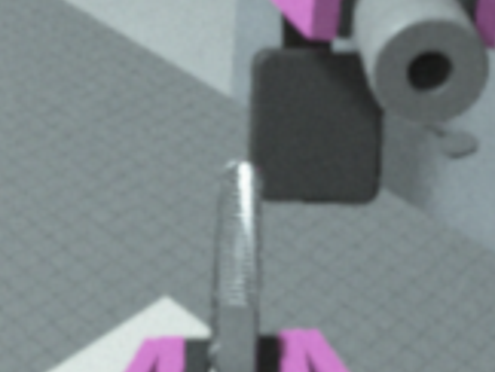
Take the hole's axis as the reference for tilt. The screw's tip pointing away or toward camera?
toward

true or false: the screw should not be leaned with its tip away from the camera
false

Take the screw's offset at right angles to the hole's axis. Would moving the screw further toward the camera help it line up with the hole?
Yes

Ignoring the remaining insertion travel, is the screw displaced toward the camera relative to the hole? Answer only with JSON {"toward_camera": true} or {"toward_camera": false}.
{"toward_camera": false}

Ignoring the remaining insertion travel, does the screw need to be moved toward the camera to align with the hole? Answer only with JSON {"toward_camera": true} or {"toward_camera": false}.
{"toward_camera": true}

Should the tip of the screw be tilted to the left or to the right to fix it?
The tip should be tilted to the left.

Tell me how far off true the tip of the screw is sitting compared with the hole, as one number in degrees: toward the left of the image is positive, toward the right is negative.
-2°

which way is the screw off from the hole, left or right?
left

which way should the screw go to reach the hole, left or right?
right
